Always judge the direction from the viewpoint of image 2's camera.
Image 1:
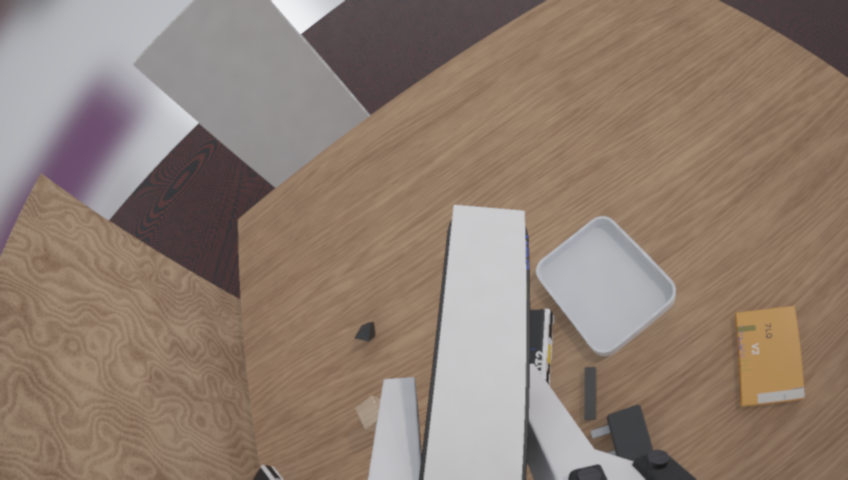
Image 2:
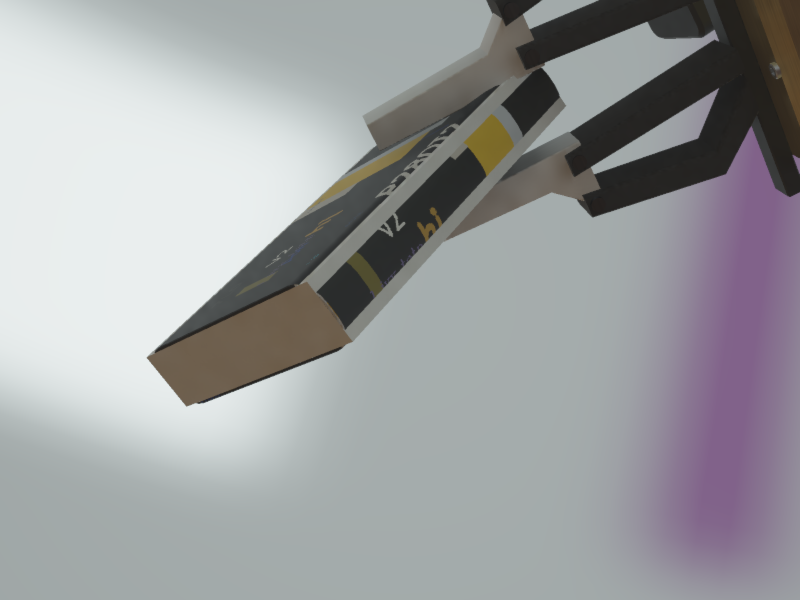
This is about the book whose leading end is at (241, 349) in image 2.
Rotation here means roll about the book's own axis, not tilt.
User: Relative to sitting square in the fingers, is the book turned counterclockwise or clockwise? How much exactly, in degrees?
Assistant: 12° counterclockwise
